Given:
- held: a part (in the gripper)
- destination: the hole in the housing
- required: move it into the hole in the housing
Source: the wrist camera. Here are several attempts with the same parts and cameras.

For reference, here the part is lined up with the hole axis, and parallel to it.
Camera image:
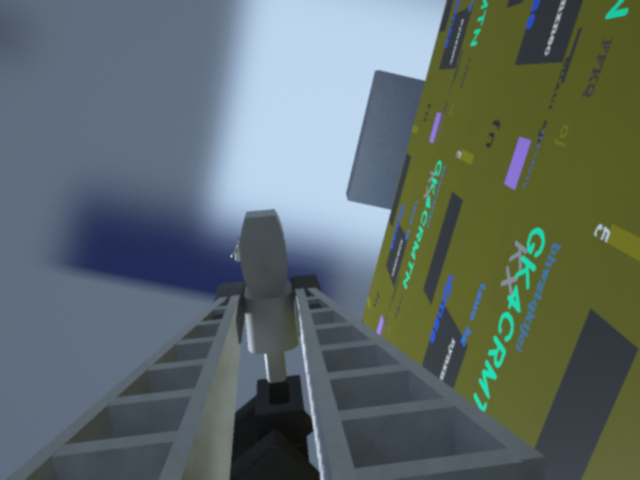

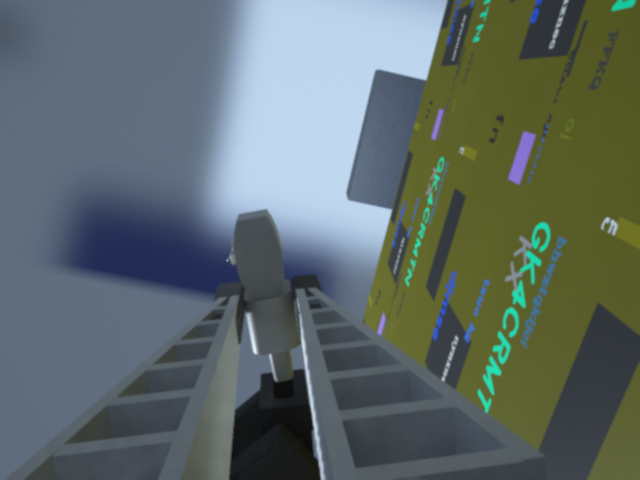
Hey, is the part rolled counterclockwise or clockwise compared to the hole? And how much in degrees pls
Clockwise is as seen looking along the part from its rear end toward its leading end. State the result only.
0°

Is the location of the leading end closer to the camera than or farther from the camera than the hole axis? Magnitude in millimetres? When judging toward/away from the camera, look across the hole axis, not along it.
Farther, 2.1 mm

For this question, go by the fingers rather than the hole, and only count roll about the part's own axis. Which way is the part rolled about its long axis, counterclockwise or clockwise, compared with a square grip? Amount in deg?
0°

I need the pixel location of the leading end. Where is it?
(283, 370)

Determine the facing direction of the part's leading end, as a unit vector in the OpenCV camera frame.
[0.17, 0.96, 0.23]

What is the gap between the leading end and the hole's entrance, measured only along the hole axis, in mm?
4.4 mm

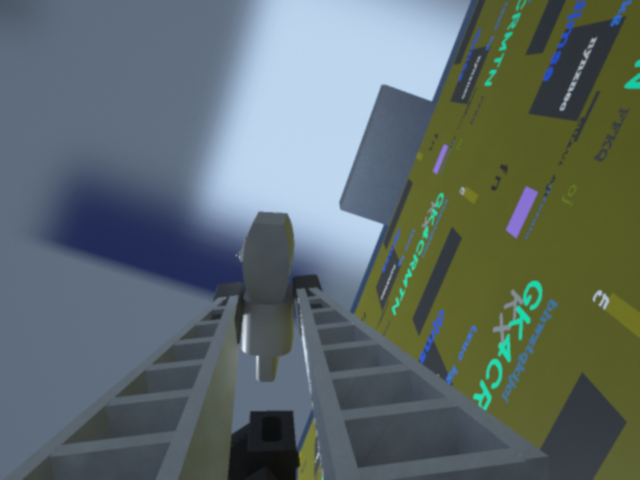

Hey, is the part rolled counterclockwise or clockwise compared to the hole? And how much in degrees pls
Clockwise, 7°

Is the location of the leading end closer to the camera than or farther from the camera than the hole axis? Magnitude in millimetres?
Farther, 4.5 mm

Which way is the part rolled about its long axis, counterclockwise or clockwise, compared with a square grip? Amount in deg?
Clockwise, 8°

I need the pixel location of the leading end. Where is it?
(267, 370)

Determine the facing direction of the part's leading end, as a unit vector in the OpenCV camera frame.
[-0.05, 0.95, 0.32]

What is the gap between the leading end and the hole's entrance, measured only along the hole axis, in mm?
18.0 mm

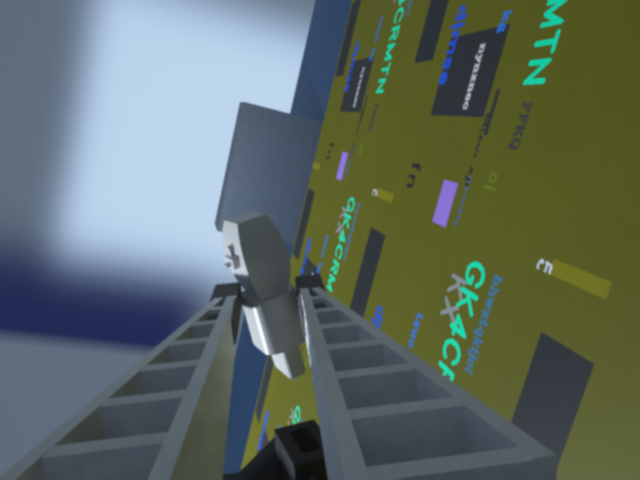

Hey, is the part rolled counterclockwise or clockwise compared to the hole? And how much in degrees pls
Counterclockwise, 7°

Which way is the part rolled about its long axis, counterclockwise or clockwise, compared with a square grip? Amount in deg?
Counterclockwise, 22°

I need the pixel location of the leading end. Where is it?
(290, 368)

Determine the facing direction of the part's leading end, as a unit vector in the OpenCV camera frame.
[0.25, 0.93, 0.25]

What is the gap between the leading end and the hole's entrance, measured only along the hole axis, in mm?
24.8 mm

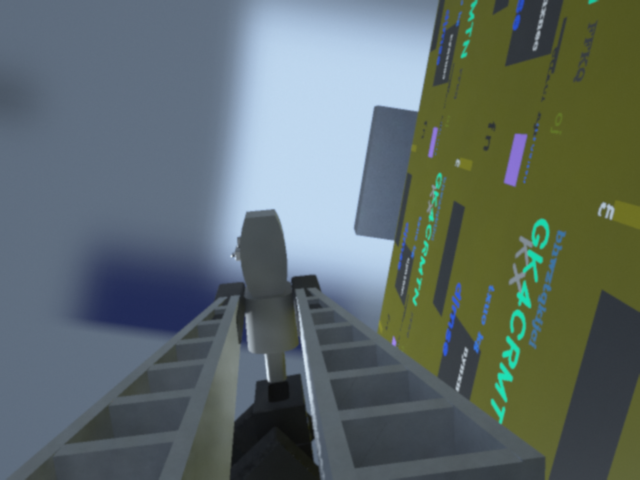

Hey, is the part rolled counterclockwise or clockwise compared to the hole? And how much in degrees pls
0°

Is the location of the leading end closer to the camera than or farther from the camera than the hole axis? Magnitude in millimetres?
Farther, 7.5 mm

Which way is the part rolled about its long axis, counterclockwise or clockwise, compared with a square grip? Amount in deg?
0°

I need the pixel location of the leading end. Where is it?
(276, 372)

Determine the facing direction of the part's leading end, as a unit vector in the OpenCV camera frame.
[0.08, 0.97, 0.21]

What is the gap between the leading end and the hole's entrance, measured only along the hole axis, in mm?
3.2 mm

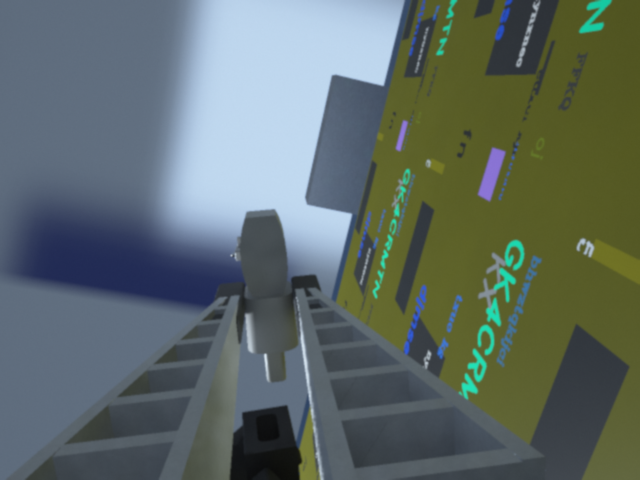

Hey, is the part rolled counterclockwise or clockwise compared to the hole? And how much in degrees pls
Clockwise, 5°

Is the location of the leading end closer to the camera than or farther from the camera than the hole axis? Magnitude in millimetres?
Farther, 10.7 mm

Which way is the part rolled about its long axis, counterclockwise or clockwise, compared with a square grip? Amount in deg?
0°

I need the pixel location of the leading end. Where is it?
(276, 372)

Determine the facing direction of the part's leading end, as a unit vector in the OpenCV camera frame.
[0.08, 0.97, 0.21]

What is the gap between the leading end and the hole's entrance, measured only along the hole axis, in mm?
12.0 mm
